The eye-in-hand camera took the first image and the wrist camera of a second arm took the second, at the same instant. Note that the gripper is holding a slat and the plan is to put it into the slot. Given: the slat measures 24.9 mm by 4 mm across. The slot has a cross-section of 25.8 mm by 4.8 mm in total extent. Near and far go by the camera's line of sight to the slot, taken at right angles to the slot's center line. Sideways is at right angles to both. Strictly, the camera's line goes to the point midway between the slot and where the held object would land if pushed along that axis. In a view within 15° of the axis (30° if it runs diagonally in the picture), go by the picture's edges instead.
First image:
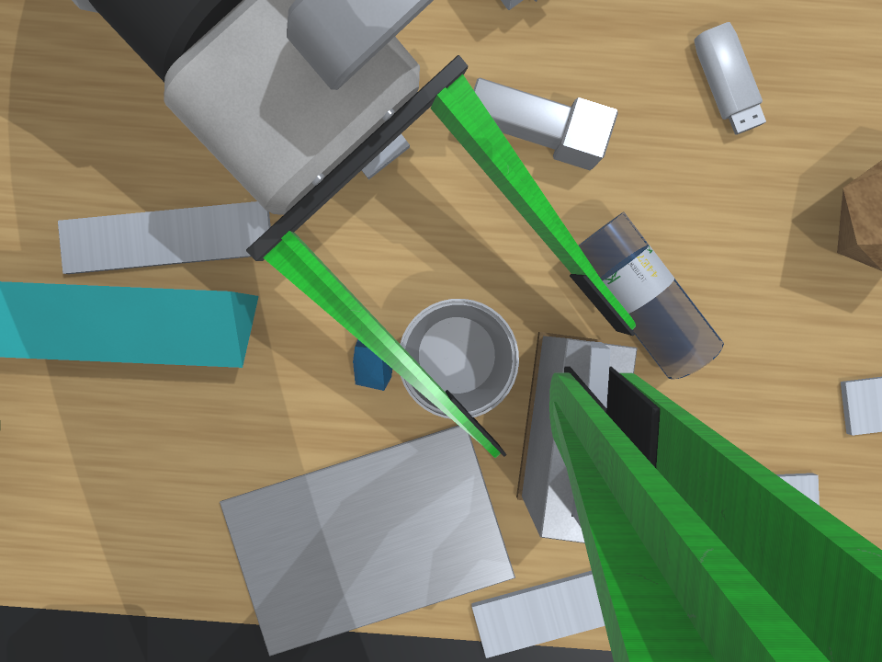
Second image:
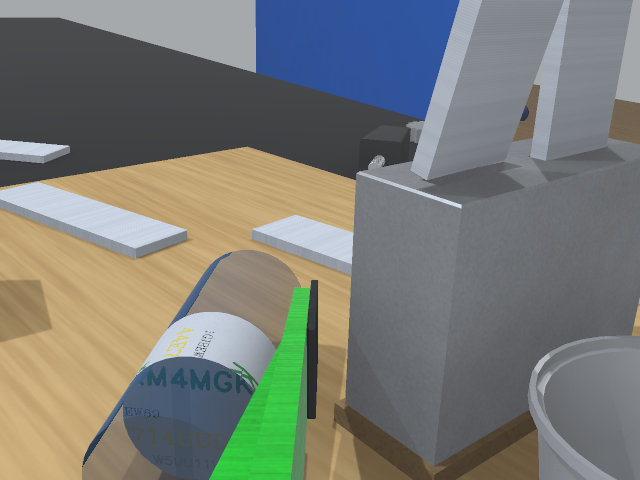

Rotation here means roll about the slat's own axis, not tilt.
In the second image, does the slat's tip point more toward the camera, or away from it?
Away

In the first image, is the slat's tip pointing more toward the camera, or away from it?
Away

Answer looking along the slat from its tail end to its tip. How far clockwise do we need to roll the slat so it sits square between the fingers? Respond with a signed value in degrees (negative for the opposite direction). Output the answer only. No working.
-4

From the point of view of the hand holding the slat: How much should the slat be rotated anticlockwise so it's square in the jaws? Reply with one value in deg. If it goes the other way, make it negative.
4
